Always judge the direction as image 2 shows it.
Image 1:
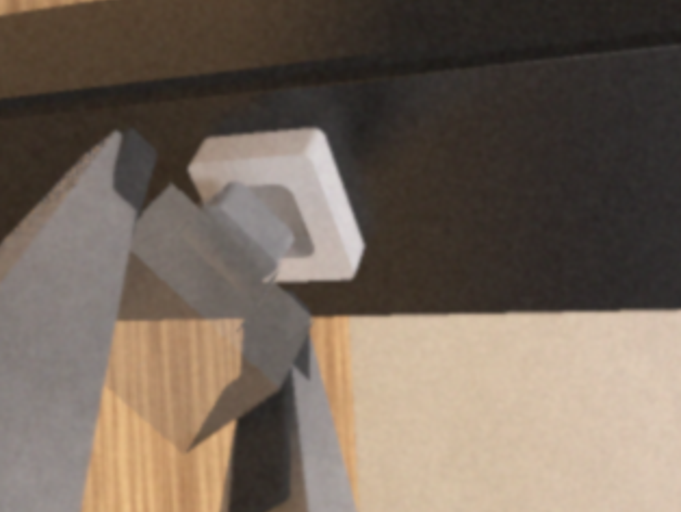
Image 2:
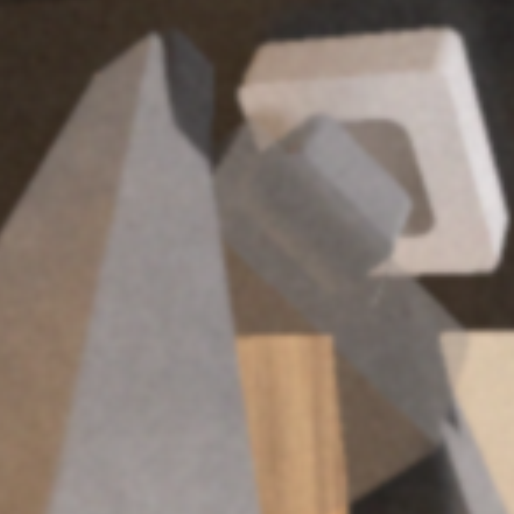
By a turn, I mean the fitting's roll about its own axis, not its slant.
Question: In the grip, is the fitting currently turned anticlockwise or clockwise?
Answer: Anticlockwise
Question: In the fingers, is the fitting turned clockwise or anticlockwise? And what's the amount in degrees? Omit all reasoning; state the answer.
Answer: Anticlockwise, 10°
